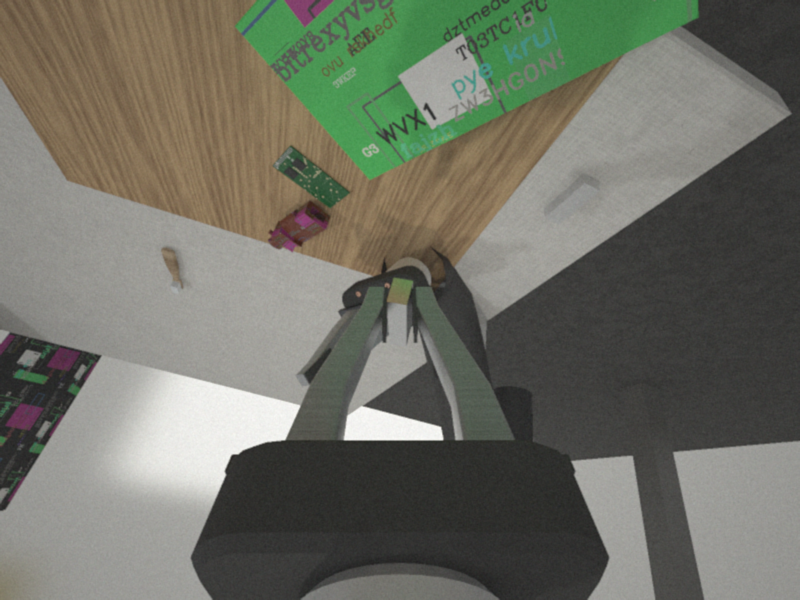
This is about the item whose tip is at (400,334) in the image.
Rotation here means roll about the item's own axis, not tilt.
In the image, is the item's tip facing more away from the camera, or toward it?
Away

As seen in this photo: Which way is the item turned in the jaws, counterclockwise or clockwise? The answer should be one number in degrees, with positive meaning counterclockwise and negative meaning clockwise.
-13

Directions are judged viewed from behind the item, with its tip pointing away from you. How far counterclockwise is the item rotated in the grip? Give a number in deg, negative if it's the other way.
-13

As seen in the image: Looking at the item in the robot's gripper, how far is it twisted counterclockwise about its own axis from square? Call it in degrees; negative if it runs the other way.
-13
